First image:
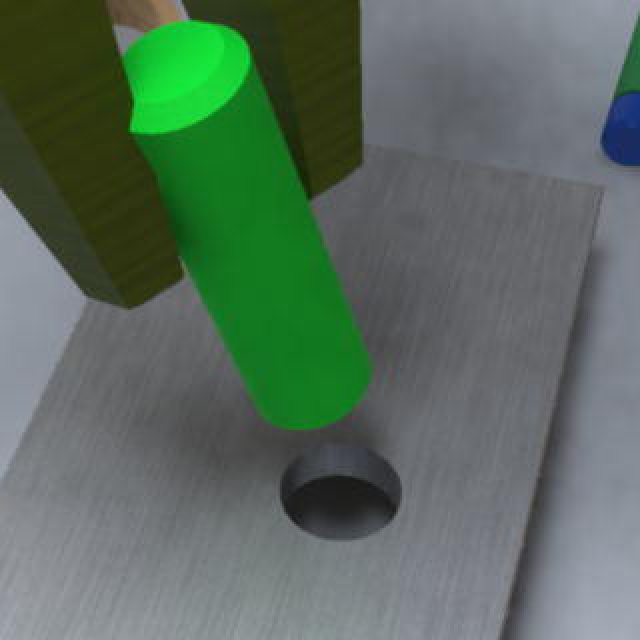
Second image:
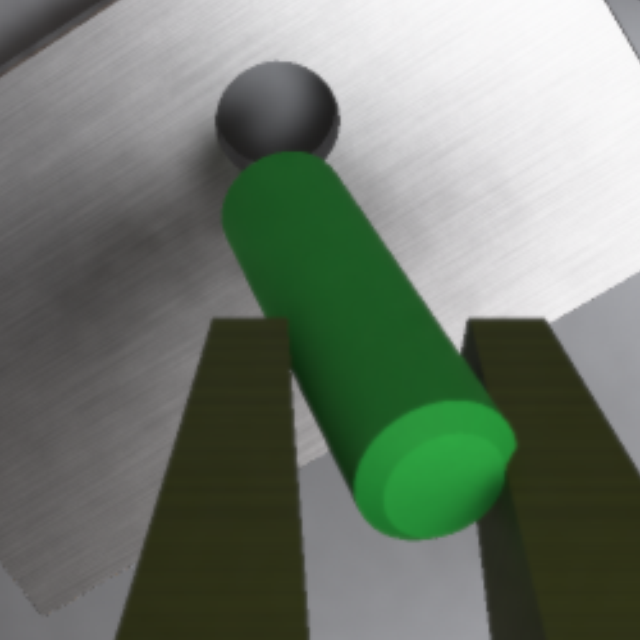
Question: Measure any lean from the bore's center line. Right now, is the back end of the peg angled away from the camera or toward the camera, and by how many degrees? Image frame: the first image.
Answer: Toward the camera, 2 degrees
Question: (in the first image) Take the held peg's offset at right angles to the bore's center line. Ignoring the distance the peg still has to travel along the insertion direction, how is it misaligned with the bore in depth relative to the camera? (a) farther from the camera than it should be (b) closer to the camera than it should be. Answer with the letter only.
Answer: a
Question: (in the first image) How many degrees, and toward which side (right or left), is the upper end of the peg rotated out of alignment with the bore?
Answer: 16° to the left
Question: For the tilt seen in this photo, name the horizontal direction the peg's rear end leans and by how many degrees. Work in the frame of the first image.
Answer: Left, 16°
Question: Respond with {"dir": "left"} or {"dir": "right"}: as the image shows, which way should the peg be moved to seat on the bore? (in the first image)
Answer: {"dir": "right"}
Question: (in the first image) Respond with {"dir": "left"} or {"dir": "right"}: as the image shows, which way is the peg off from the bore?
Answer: {"dir": "left"}
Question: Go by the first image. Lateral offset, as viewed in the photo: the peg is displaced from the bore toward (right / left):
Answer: Left
